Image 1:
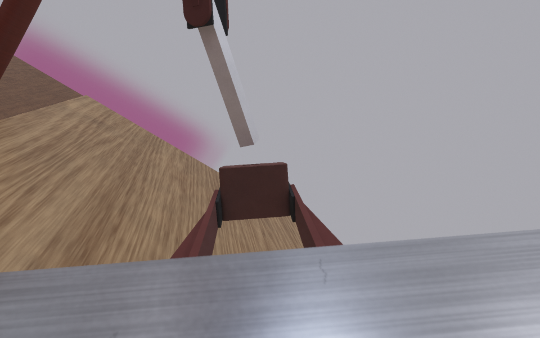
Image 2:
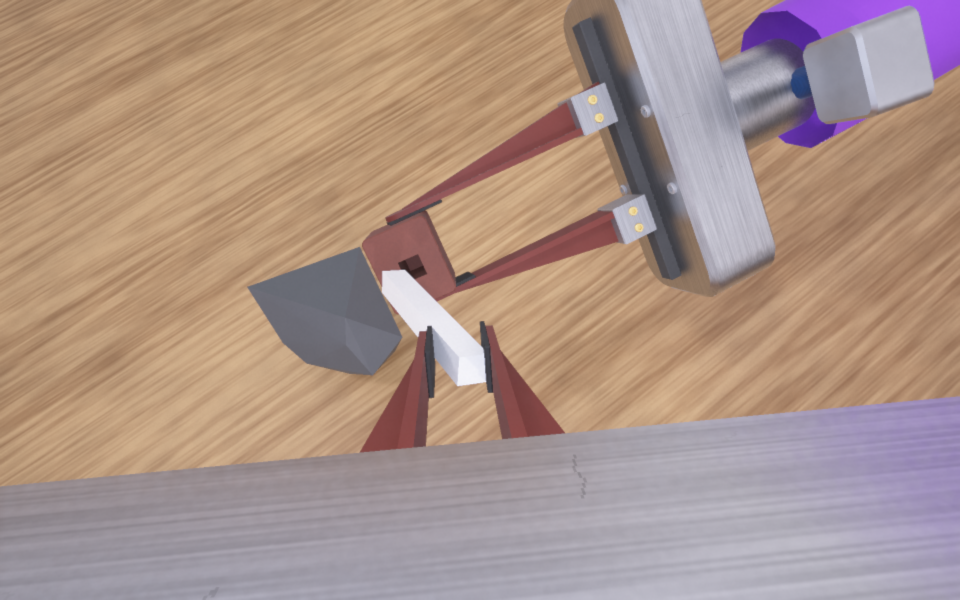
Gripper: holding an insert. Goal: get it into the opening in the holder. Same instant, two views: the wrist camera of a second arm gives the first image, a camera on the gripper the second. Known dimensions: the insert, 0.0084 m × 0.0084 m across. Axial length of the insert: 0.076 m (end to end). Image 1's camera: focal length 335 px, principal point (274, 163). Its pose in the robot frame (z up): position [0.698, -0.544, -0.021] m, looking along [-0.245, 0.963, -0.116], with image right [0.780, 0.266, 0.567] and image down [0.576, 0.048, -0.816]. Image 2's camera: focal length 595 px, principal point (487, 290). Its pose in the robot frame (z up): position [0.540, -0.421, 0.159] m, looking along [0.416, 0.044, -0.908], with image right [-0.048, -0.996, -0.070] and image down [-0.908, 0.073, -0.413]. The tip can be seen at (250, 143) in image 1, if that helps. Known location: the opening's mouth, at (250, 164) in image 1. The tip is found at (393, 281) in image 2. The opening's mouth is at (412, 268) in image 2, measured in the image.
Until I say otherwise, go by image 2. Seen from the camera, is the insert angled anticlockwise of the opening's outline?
No
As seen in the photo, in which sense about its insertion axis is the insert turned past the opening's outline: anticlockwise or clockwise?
clockwise
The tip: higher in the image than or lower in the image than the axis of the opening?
Lower
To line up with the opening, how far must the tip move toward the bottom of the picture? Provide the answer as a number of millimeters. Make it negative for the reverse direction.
-2.6
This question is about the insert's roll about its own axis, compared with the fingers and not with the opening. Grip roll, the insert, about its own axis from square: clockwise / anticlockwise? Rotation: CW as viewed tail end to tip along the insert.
Clockwise
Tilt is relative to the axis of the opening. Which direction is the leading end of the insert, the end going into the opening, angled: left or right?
left
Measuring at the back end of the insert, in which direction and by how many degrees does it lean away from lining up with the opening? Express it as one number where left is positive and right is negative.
-21°
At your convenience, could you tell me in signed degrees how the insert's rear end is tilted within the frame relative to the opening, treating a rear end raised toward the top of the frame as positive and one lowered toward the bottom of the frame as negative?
-7°
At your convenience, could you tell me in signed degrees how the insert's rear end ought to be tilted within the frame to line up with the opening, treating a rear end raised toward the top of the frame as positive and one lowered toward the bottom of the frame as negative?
+7°
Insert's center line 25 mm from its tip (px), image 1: (234, 98)
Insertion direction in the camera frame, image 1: [0.06, 1.00, 0.03]
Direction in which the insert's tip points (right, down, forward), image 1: [0.29, 0.90, 0.32]
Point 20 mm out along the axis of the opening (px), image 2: (409, 279)
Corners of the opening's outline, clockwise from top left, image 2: (397, 262), (418, 253), (427, 273), (407, 282)
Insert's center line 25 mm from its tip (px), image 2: (414, 304)
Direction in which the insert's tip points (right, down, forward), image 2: [-0.42, -0.33, 0.85]
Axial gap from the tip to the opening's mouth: 11.3 mm
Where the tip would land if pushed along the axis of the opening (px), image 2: (395, 275)
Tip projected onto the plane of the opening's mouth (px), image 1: (251, 164)
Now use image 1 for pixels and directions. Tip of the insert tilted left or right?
Right
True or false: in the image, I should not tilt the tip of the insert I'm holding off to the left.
False
